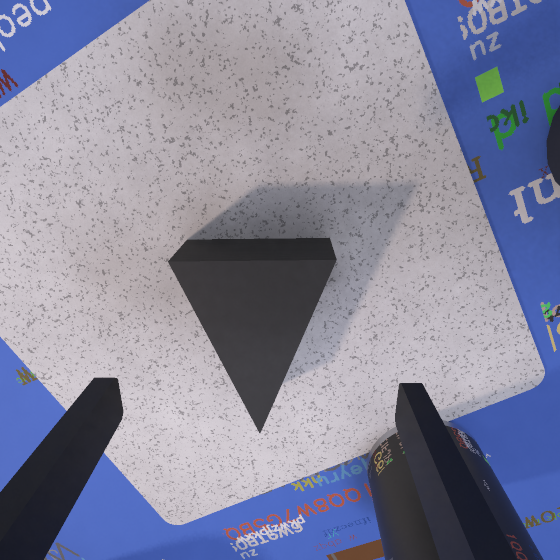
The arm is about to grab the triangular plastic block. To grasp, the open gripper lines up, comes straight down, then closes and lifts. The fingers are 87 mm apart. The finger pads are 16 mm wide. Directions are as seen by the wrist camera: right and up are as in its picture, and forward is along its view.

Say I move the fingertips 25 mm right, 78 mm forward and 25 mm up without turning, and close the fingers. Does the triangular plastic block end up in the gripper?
No

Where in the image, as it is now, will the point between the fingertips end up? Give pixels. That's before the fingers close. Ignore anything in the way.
(314, 305)

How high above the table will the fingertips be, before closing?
20 mm

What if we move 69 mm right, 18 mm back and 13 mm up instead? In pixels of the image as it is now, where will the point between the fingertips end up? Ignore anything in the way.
(506, 370)

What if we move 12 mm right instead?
(294, 397)

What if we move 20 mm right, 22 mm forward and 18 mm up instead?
(315, 331)

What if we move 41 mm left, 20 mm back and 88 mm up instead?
(100, 88)
